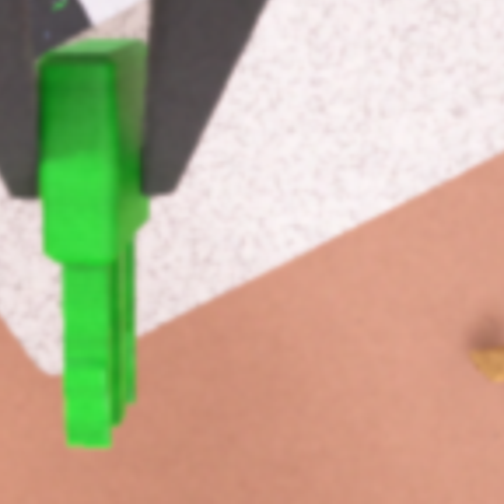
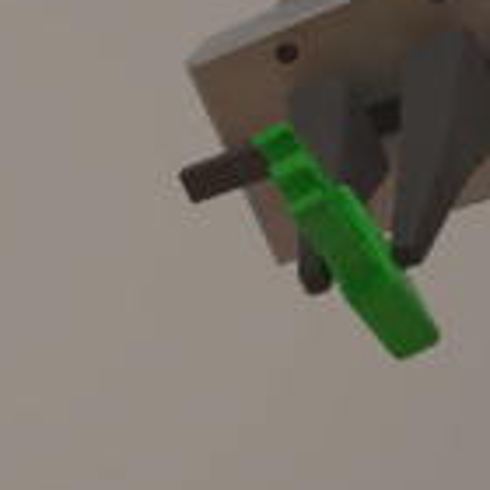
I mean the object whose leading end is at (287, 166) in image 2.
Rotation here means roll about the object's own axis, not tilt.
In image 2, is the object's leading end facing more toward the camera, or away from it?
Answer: Toward
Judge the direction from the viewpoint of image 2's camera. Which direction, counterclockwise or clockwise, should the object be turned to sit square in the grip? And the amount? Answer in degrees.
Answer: Clockwise, 13°
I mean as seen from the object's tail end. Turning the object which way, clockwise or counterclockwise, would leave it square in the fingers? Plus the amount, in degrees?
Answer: Counterclockwise, 13°
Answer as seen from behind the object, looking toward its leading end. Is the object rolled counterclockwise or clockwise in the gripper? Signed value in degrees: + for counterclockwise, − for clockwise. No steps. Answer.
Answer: -13
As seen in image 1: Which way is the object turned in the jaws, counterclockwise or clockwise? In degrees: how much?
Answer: Clockwise, 13°
